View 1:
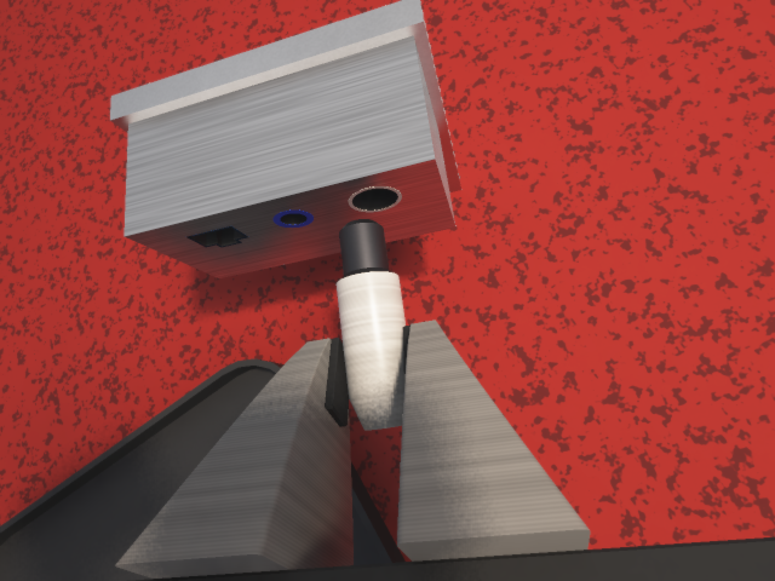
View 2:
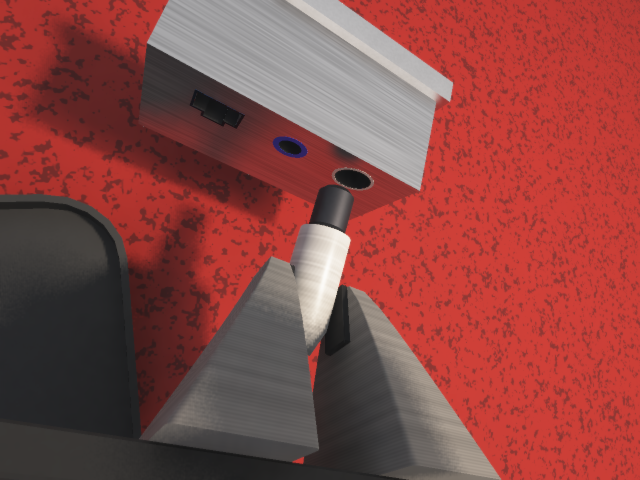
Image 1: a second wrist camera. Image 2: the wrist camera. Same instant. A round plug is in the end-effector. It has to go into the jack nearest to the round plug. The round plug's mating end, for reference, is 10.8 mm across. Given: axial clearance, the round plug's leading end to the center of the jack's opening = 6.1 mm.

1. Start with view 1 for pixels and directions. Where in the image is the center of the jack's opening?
(375, 199)
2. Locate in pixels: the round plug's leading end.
(360, 225)
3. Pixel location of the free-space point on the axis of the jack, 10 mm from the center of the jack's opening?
(380, 237)
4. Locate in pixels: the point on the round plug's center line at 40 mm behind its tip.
(382, 394)
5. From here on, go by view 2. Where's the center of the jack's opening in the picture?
(352, 179)
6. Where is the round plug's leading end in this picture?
(337, 190)
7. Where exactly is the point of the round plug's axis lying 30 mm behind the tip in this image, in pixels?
(309, 288)
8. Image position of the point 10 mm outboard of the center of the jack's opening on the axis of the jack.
(345, 208)
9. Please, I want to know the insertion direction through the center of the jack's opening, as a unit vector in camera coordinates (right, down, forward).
[0.24, -0.92, 0.32]
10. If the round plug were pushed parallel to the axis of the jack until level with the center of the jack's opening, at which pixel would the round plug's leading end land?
(342, 172)
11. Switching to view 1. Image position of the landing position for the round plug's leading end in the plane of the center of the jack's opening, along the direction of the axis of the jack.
(357, 202)
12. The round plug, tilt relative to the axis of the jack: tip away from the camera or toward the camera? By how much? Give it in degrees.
toward, 2°
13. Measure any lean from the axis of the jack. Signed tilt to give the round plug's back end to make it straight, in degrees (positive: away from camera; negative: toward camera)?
-2°
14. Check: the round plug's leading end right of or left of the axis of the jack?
left
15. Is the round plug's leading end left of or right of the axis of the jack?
left
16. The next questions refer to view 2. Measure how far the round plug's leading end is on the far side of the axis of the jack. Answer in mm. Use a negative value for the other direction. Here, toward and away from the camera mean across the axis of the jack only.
-2.5
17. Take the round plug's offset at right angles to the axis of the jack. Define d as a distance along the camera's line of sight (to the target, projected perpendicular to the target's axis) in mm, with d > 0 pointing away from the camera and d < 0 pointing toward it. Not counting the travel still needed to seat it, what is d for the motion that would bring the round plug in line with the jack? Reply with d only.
2.5
